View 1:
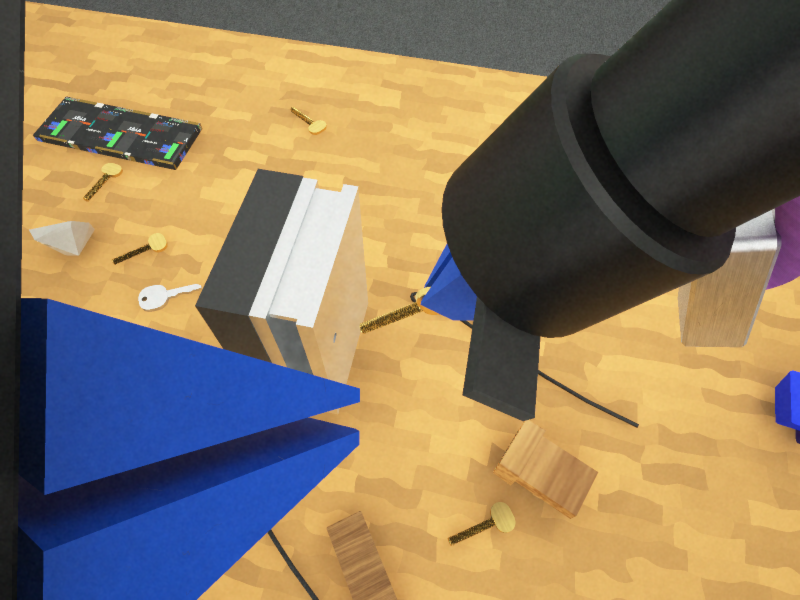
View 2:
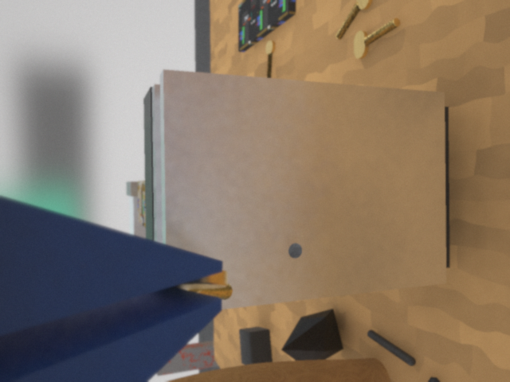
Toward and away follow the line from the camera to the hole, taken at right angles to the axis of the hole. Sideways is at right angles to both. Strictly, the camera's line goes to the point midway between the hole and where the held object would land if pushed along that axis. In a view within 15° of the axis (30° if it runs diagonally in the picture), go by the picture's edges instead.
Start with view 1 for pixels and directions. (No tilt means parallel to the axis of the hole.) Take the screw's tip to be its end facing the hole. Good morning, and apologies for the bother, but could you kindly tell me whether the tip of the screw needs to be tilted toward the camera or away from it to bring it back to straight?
Toward
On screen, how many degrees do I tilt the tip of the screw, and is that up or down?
28°, up
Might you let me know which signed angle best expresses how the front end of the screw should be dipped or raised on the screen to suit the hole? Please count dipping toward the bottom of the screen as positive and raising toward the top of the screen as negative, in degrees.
-28°
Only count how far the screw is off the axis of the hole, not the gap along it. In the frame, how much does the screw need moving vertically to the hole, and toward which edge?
6 mm, toward the bottom edge
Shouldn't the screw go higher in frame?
No
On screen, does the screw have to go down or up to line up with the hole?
Down
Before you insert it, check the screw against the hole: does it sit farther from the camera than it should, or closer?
Closer
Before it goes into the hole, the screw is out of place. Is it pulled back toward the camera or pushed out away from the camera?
Pulled back
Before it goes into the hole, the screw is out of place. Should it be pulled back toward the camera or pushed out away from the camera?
Pushed out
